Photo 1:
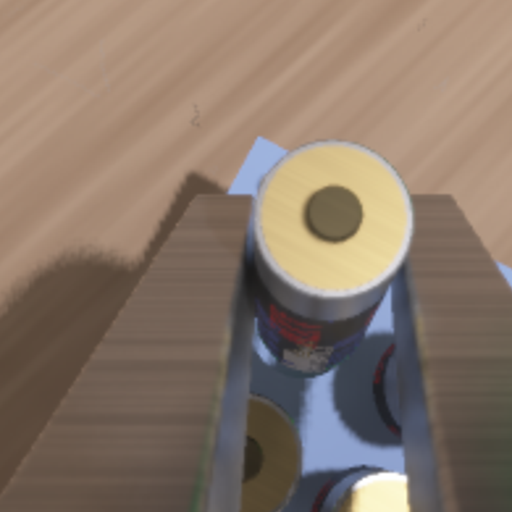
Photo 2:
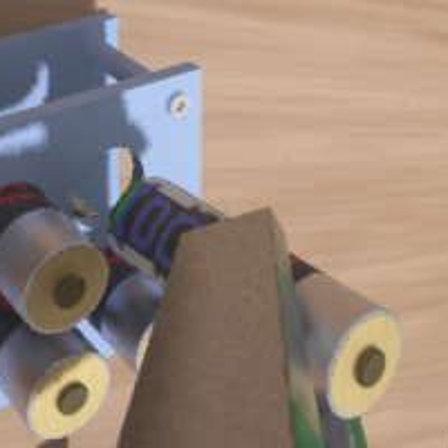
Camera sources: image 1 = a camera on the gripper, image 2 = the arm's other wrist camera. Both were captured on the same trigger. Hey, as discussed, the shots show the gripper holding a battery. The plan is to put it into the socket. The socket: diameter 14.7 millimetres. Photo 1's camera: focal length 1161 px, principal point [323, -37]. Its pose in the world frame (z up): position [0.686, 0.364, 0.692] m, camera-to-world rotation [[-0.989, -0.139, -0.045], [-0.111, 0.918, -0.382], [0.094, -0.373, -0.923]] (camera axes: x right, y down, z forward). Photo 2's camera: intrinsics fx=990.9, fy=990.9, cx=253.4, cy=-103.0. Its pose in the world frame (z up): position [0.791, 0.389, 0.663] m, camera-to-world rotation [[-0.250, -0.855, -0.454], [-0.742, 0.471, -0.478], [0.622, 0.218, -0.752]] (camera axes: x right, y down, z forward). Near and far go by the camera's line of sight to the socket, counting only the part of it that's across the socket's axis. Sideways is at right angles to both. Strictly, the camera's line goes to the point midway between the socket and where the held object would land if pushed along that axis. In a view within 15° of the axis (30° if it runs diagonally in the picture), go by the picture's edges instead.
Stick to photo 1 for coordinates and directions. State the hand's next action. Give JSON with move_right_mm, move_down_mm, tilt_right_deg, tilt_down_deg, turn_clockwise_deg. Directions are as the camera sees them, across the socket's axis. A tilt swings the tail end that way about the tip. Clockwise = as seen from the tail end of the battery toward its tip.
{"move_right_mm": -0.2, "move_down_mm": 0.1, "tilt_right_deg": 3, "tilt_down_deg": 4, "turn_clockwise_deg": 0}

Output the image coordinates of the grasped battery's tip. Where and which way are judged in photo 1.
[311, 313]

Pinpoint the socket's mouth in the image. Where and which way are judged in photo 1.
[303, 321]

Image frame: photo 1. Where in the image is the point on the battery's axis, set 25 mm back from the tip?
[320, 273]

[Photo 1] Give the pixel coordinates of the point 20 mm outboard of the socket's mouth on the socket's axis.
[316, 306]

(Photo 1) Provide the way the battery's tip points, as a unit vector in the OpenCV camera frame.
[-0.05, 0.44, 0.90]

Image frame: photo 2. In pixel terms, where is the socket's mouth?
[108, 187]

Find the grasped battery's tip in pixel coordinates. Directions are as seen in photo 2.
[143, 217]

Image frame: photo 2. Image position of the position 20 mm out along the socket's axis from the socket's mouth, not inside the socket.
[172, 243]

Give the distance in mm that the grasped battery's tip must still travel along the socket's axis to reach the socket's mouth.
11.0 mm

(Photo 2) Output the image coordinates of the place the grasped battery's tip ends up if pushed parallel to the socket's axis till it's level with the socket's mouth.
[109, 188]

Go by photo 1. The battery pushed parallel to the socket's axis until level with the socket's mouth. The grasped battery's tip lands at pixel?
[304, 320]
